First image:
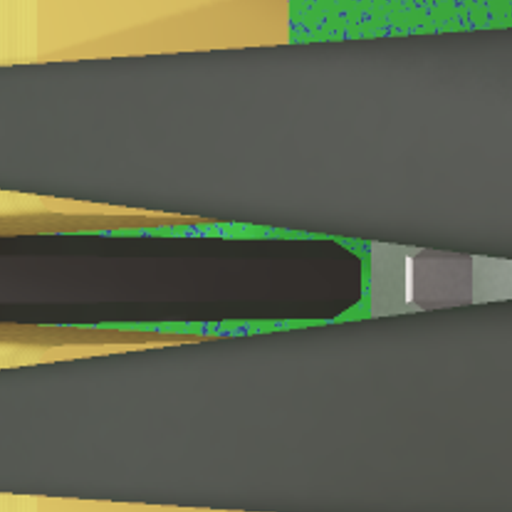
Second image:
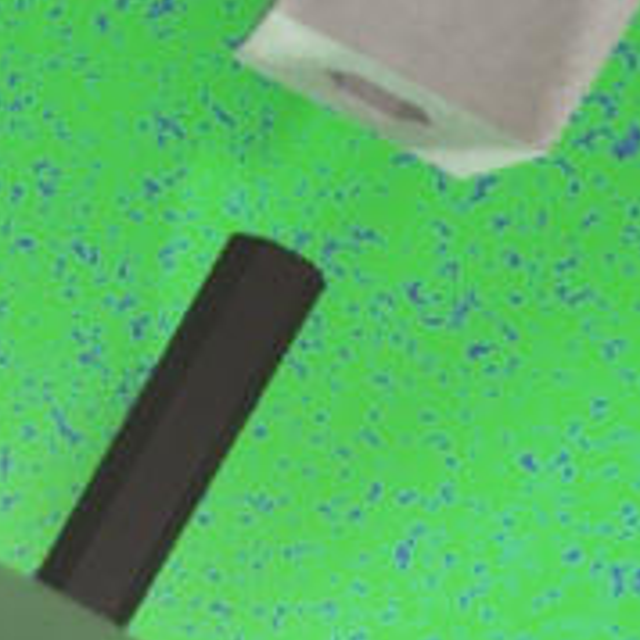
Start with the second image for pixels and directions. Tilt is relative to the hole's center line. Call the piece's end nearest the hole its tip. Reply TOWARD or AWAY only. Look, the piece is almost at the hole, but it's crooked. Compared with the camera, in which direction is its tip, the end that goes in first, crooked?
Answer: AWAY

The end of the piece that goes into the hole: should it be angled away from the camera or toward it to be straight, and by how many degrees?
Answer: Toward the camera, 6°

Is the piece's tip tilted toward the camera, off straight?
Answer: No.

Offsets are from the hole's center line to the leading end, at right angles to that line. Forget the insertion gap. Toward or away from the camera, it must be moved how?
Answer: Toward the camera

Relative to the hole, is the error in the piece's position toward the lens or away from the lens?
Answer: Away from the lens
